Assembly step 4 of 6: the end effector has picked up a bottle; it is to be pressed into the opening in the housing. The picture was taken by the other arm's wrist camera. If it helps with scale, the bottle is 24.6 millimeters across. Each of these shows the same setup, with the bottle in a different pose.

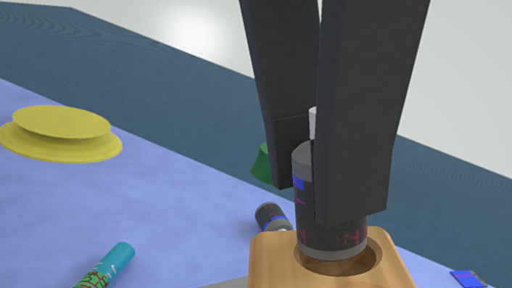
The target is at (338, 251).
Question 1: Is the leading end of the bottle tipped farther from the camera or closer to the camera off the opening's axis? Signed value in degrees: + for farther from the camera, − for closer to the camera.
1.3

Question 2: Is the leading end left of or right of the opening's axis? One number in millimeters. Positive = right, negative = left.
-2.1

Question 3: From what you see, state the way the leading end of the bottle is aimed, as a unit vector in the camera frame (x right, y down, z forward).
[0.01, 0.91, 0.42]

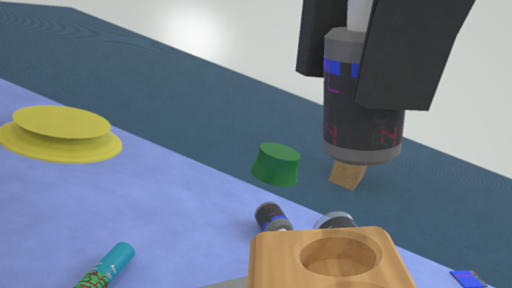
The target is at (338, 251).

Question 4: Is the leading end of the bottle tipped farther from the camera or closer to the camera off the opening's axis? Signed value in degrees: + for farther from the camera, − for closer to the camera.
2.5

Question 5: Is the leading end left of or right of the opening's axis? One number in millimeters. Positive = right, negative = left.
6.4

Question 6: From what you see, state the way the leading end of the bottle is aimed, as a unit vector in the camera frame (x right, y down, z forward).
[-0.03, 0.90, 0.44]

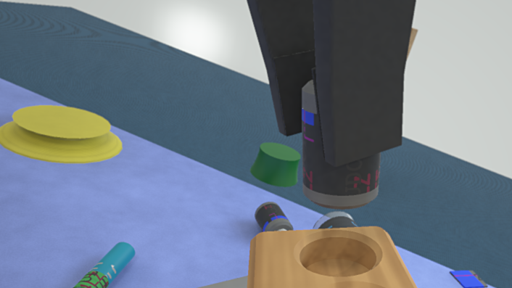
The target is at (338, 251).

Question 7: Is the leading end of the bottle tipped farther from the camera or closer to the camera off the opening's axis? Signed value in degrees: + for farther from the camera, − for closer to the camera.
-0.2

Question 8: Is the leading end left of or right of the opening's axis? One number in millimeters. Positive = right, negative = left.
0.2

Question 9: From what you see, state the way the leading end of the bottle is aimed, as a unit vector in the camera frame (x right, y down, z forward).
[-0.02, 0.92, 0.40]

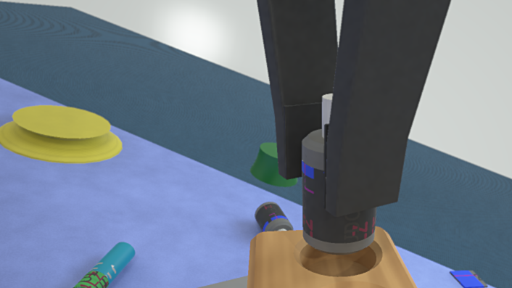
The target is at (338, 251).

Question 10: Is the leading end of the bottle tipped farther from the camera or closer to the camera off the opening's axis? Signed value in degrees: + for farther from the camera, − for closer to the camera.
0.0

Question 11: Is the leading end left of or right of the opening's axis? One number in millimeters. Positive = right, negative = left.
0.0

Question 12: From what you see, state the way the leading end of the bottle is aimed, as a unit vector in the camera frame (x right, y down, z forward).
[-0.03, 0.91, 0.40]

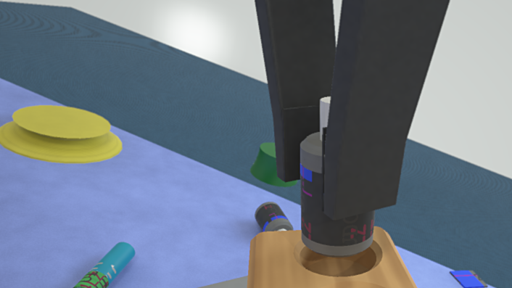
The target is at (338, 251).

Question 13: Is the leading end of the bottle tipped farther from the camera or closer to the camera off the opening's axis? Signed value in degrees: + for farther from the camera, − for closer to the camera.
0.0

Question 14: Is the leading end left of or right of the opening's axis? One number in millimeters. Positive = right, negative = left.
-0.5

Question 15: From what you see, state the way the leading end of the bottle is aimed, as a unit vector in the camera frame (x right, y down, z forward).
[-0.02, 0.91, 0.40]

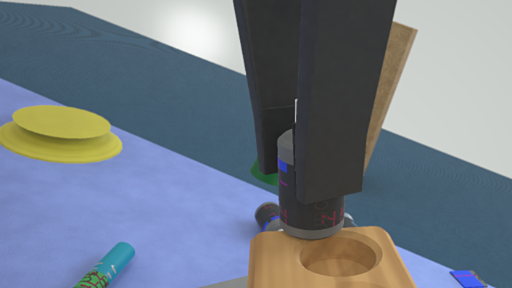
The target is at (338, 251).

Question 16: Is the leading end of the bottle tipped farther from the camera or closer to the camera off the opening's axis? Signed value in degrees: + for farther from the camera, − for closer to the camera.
1.7

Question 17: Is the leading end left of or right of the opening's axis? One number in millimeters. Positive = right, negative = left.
-9.9

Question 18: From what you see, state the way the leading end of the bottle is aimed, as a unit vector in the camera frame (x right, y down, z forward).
[-0.04, 0.90, 0.43]

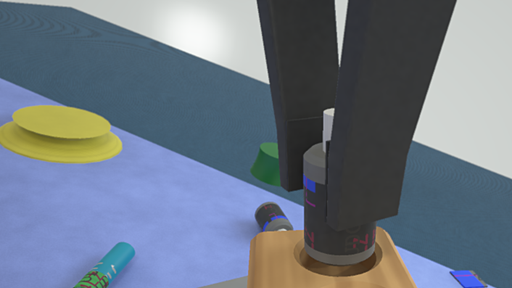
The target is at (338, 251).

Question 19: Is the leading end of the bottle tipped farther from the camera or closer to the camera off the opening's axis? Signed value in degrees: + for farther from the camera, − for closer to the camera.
0.0

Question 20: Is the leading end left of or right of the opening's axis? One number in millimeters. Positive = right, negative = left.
0.4

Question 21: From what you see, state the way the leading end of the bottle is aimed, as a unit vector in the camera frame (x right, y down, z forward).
[-0.03, 0.91, 0.40]

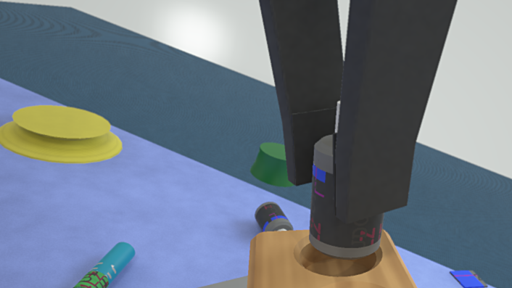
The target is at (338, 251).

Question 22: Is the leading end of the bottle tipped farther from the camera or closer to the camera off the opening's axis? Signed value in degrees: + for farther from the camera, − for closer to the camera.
-1.7

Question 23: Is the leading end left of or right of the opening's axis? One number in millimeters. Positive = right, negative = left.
2.0

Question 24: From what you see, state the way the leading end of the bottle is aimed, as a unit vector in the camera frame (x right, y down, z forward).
[-0.08, 0.92, 0.38]
